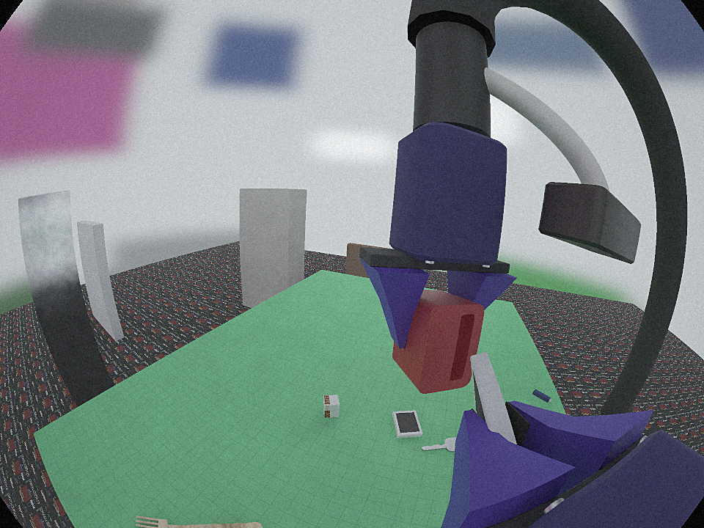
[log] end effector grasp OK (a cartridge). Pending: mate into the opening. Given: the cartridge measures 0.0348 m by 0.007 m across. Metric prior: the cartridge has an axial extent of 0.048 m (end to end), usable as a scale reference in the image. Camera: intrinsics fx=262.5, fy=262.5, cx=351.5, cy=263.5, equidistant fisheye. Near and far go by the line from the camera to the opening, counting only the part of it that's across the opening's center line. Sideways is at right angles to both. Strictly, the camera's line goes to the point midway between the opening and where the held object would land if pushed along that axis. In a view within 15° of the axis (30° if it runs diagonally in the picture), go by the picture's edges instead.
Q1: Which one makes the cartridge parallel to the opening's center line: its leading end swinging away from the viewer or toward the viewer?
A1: Toward
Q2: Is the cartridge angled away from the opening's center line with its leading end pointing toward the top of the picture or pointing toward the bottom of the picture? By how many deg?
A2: Up, 25°
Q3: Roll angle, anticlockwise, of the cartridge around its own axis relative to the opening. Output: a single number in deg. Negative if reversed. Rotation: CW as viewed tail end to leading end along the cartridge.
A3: 24
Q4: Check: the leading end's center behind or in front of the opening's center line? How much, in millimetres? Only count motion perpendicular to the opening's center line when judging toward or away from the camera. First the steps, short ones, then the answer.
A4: Leading end at (480, 381), opening at (462, 348)
Gap along the axis ≈ 25.3 mm
Pushed straight in, it lands at (451, 358)
Its miss has a component of 3.5 px toward the viewer
Scale that way ≈ 1.41 px/mm
Offset = 3.5 / 1.41 = 2.5 mm
=> In front, 2.5 mm
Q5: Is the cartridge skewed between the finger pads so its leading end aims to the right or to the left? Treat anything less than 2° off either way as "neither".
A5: Right
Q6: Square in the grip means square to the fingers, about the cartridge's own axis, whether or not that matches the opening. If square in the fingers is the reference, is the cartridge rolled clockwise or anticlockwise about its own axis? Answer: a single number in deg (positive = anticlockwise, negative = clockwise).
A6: 23
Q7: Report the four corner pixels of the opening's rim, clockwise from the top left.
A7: (461, 314), (475, 314), (462, 378), (449, 381)
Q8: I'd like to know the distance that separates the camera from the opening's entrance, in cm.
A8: 13.9 cm
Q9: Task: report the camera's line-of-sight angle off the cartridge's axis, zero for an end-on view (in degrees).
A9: 49°
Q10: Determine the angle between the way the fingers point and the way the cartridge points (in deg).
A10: 21°
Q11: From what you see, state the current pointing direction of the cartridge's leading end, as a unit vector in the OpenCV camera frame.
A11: [0.17, -0.35, 0.92]
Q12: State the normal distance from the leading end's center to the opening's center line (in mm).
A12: 7.7 mm
